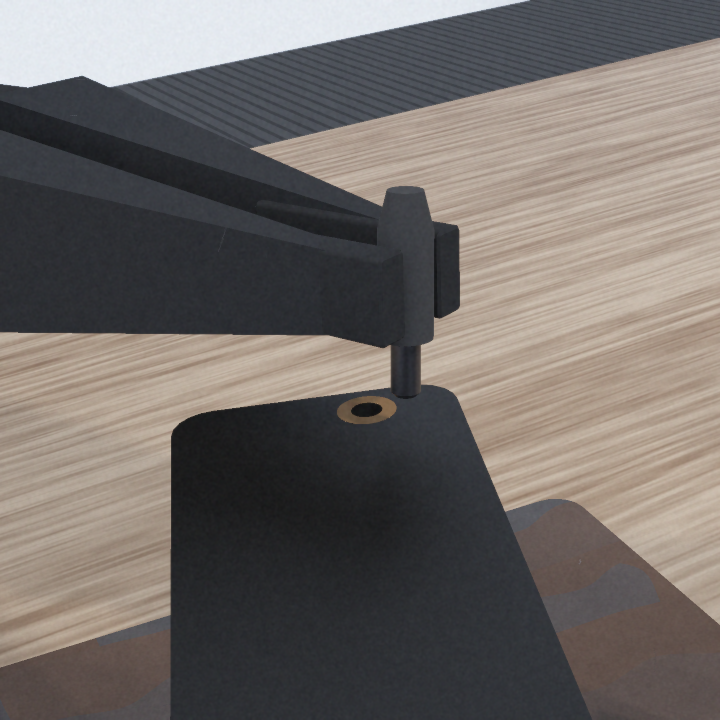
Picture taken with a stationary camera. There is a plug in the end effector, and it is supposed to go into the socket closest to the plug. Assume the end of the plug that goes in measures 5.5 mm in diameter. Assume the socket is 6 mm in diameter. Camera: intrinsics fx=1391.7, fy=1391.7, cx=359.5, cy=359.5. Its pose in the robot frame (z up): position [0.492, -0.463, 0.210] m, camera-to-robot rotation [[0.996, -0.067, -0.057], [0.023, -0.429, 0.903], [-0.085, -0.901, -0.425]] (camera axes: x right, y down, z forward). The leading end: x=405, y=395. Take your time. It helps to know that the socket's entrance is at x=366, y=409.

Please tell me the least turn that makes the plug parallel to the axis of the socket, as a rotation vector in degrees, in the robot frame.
[6, -4, 0]
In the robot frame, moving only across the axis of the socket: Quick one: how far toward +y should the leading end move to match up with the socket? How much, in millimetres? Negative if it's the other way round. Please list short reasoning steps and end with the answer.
Move to the right ≈ -7.5 mm, along [1.00, 0.05, 0.00]
Move further from the camera ≈ 9.0 mm, along [-0.05, 1.00, 0.00]
y: -7.5 × 0.05 + 9.0 × 1.0 = 8.6 mm
So: 8.6
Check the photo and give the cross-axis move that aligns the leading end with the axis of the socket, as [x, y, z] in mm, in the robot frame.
[-7.9, 8.6, 0.0]
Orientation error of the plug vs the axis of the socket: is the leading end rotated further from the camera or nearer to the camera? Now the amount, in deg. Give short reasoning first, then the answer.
If it were straight, the plug would be seen about 63° from end-on
It's seen about 70° from end-on
Its tail end leans 70 - 63 = 7° further from the camera, so its leading end points nearer to the camera
So: 7° nearer
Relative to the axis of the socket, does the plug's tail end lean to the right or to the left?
Right
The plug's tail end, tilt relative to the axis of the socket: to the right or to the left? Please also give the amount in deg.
4° right
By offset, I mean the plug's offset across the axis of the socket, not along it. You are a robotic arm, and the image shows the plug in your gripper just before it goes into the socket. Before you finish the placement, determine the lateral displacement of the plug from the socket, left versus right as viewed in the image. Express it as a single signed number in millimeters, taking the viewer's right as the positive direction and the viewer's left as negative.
+7.5 mm
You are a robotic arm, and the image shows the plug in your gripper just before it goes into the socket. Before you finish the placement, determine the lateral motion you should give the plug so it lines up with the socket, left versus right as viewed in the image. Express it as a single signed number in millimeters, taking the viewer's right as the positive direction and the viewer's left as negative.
-7.5 mm
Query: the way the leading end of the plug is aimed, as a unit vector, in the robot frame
[-0.07, -0.11, -0.99]
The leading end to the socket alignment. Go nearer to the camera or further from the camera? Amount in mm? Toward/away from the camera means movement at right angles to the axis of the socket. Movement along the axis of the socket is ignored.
9.0 mm further
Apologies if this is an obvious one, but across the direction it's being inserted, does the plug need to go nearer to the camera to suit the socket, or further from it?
further
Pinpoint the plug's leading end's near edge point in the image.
x=406, y=398
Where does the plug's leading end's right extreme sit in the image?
x=416, y=394
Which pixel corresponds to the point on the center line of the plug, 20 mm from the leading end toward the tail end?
x=405, y=289
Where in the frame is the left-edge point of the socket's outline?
x=350, y=411
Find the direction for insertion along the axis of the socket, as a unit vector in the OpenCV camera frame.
[0.09, 0.90, 0.43]
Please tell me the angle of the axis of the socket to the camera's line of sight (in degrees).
63
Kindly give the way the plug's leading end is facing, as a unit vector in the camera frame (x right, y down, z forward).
[0.01, 0.95, 0.33]
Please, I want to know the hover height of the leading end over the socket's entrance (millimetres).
6.9
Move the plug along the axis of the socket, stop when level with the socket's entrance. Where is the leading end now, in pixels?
x=408, y=428
